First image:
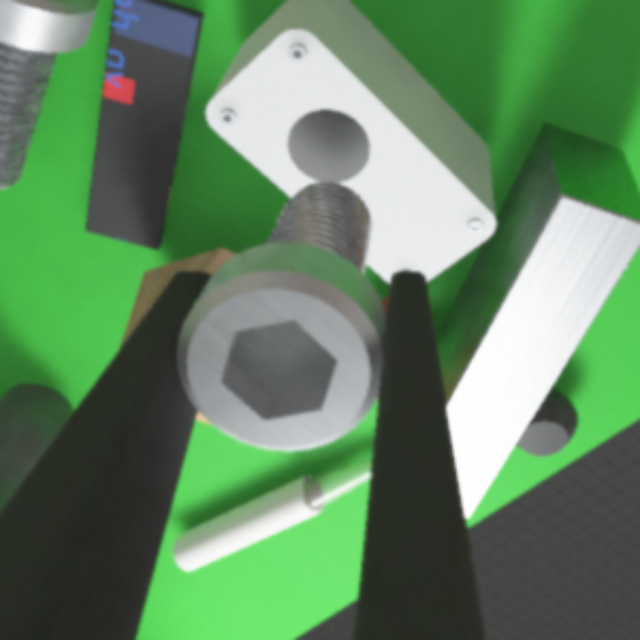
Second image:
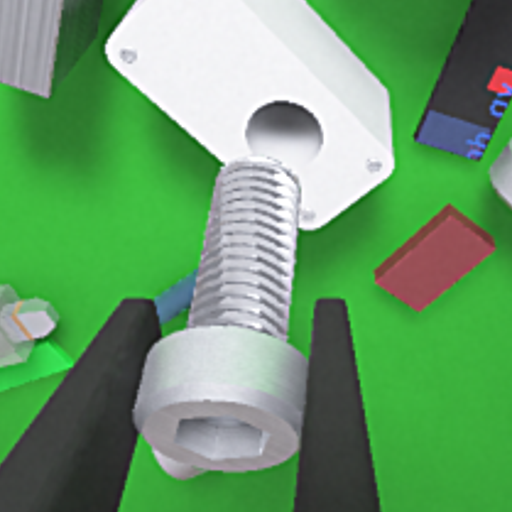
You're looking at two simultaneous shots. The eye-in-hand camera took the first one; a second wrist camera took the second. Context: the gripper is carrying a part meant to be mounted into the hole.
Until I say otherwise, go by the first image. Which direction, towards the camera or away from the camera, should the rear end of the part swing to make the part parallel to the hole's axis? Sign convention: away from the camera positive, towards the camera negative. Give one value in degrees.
+12

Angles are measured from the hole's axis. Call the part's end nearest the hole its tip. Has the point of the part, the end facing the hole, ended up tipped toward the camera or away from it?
Away from it

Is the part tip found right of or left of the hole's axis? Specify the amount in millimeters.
Right, 3.8 mm

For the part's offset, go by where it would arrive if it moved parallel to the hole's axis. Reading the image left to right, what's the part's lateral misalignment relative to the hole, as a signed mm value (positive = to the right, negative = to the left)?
+3.8 mm

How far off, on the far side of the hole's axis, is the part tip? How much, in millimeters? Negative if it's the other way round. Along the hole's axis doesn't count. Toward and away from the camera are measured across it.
+2.3
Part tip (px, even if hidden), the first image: (328, 221)
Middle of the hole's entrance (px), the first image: (328, 147)
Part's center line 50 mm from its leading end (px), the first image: (293, 328)
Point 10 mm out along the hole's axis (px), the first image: (324, 166)
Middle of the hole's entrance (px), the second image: (284, 136)
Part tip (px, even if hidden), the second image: (259, 185)
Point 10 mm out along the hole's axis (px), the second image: (281, 155)
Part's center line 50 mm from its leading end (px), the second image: (231, 372)
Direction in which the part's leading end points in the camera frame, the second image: [0.02, -0.76, 0.65]
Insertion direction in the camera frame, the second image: [0.00, -0.61, 0.79]
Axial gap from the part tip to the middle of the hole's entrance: 29.4 mm
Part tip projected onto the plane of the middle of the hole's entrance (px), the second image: (272, 125)
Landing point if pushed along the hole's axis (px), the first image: (342, 158)

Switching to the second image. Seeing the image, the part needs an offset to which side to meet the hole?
The right

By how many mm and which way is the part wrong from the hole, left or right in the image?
3.7 mm left
